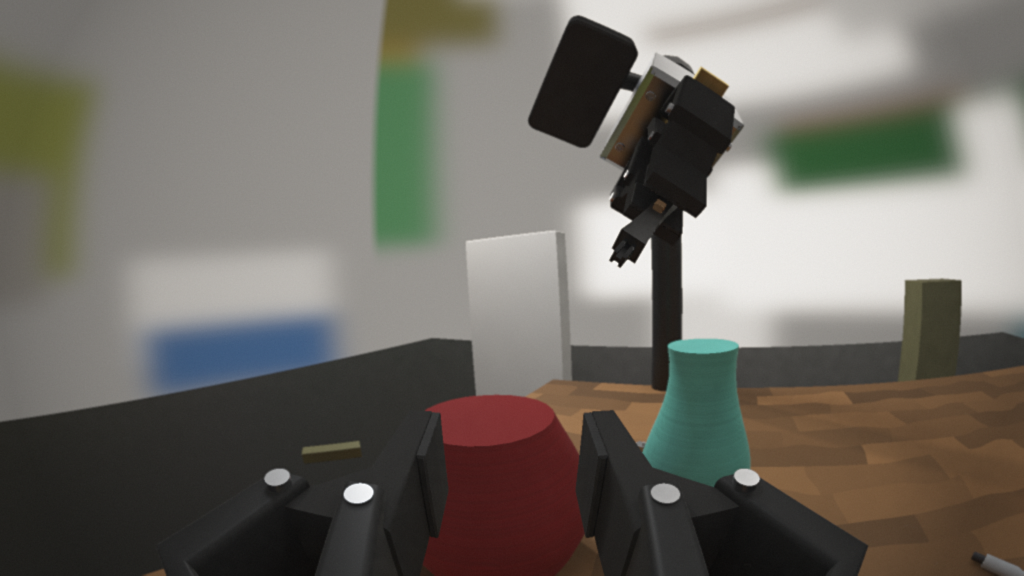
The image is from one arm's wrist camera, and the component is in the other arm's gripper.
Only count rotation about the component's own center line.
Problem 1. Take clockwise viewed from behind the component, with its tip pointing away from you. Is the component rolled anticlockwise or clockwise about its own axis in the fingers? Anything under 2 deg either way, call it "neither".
clockwise
